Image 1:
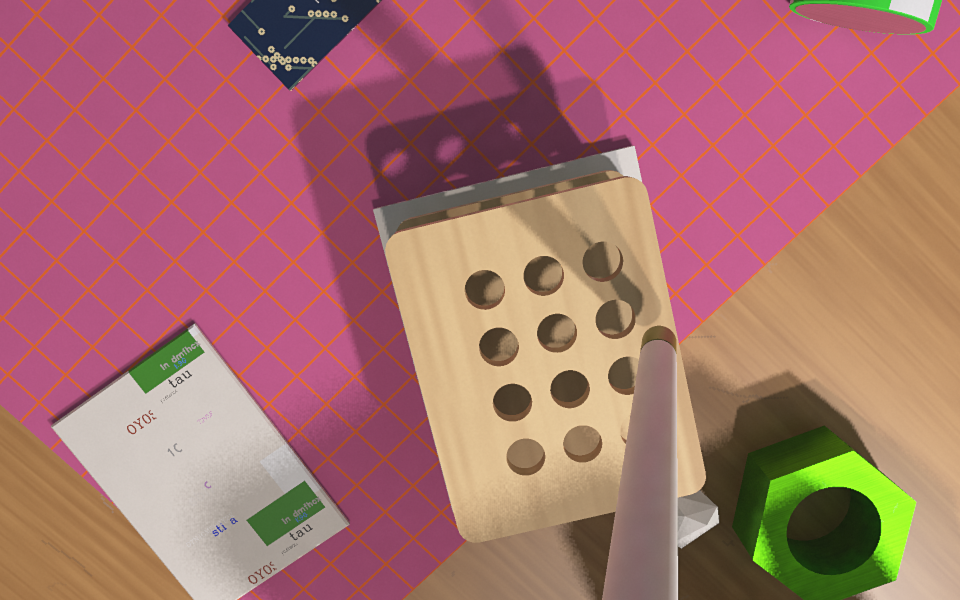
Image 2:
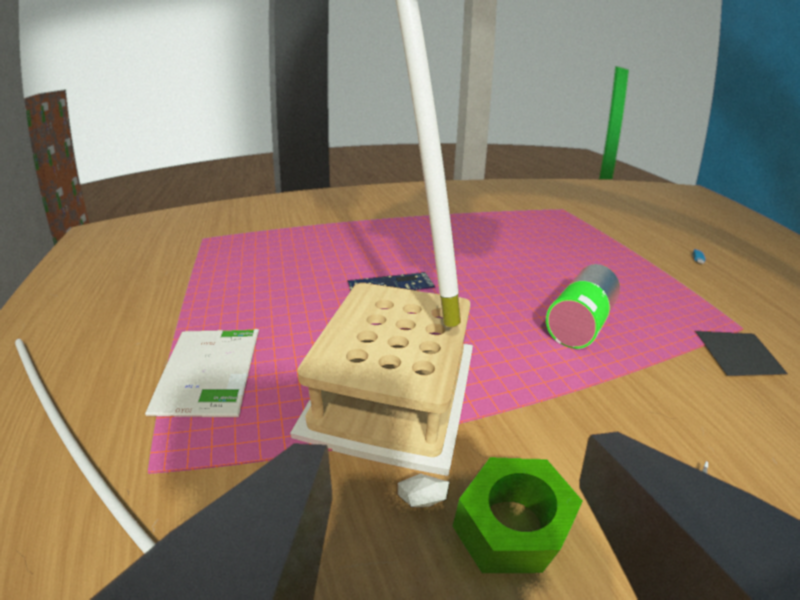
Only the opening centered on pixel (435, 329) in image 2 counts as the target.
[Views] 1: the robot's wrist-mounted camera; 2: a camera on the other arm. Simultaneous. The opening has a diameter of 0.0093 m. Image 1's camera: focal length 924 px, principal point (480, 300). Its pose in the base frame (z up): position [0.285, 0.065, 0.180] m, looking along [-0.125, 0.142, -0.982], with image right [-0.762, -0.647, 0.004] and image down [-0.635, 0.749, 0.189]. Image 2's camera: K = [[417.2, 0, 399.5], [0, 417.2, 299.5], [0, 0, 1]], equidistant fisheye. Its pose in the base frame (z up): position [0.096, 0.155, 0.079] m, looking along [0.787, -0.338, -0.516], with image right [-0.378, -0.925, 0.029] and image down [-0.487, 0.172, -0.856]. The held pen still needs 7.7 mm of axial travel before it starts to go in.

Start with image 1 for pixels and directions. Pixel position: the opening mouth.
(615, 319)

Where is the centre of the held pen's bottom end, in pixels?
(659, 341)

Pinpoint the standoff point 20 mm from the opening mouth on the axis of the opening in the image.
(629, 339)

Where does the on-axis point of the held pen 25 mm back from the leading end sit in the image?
(657, 370)

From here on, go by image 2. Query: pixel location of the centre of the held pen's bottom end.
(452, 324)

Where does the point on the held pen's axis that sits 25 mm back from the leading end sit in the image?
(446, 270)

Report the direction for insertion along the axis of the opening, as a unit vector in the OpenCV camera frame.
[-0.03, 0.86, 0.52]

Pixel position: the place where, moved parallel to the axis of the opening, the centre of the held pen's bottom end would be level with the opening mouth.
(450, 338)

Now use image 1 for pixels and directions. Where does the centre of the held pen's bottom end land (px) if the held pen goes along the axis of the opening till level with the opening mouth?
(652, 333)

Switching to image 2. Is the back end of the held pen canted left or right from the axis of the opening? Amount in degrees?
11 degrees left

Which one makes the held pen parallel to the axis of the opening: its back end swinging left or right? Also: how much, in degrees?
11 degrees right

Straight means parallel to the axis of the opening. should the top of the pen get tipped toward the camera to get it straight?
yes

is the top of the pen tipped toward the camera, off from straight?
no

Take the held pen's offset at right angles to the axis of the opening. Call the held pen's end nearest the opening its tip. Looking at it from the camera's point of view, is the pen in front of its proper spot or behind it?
front

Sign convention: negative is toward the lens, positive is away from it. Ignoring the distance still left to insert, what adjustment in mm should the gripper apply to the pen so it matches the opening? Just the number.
6

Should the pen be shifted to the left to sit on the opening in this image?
Yes

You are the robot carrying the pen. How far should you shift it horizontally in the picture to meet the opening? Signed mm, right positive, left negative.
-7 mm
